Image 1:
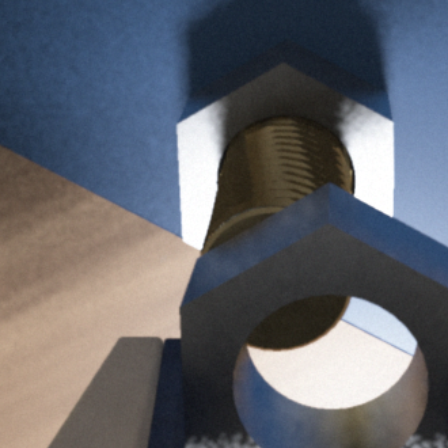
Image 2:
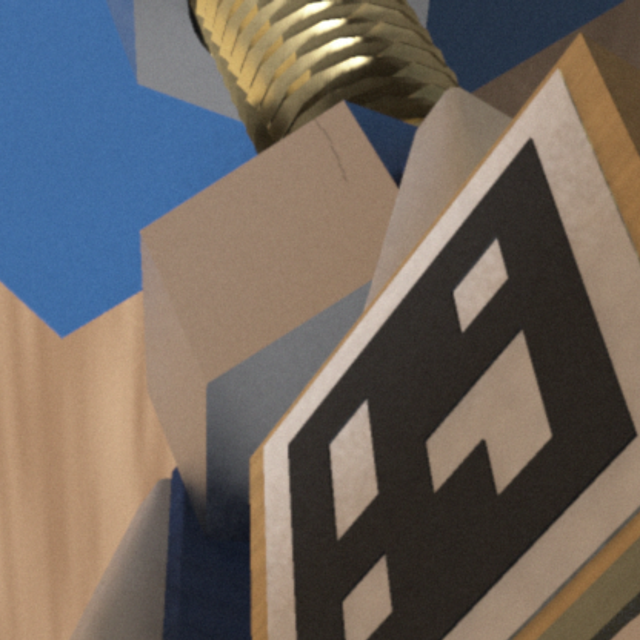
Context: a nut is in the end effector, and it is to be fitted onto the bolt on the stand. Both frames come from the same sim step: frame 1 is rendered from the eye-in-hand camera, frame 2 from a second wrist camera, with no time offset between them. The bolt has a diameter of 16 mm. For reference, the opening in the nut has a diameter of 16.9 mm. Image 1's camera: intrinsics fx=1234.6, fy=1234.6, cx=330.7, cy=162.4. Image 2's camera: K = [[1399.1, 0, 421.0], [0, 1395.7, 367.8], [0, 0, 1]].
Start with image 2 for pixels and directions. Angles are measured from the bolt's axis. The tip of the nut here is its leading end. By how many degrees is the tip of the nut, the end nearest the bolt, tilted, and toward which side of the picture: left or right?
3° to the left

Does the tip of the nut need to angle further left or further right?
Further right

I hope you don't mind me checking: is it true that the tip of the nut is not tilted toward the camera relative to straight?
No

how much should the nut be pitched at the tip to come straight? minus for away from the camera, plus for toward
-3°

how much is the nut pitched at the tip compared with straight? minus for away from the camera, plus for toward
+3°

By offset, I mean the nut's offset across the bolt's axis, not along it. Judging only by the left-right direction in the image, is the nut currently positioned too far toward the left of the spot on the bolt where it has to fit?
Yes

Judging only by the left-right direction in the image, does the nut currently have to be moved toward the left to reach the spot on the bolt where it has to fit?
No
